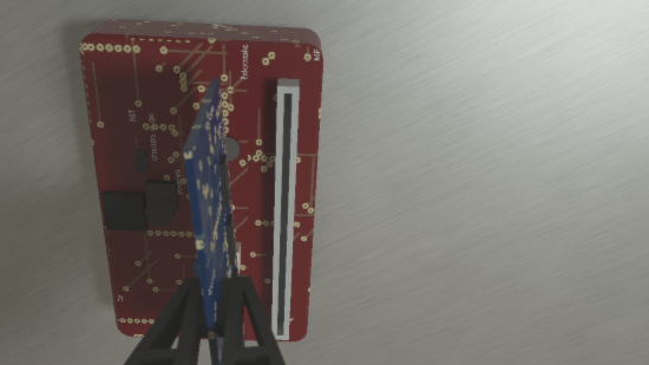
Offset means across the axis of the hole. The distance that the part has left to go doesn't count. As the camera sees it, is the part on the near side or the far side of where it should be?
the near side
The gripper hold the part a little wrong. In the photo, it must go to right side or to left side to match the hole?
Right side
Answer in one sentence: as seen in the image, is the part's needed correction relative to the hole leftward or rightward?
Its needed correction is rightward.
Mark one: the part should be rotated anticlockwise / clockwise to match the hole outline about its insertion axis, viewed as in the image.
clockwise
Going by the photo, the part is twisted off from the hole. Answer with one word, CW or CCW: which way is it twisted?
CCW
